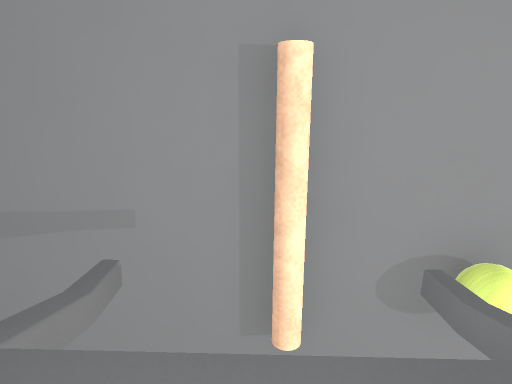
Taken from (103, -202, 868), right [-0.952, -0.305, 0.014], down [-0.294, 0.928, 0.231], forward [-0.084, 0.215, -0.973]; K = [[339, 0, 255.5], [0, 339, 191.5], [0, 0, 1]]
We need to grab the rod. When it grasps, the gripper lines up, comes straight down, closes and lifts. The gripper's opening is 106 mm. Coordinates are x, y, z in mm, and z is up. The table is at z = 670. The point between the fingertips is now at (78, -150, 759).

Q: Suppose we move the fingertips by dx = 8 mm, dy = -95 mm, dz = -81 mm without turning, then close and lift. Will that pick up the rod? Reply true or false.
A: true

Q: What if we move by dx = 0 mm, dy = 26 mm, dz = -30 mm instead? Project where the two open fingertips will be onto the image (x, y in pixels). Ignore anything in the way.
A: (133, 293) and (366, 300)

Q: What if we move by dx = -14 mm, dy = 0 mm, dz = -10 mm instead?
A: (168, 272) and (443, 280)

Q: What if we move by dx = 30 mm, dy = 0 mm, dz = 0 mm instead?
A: (34, 249) and (343, 259)
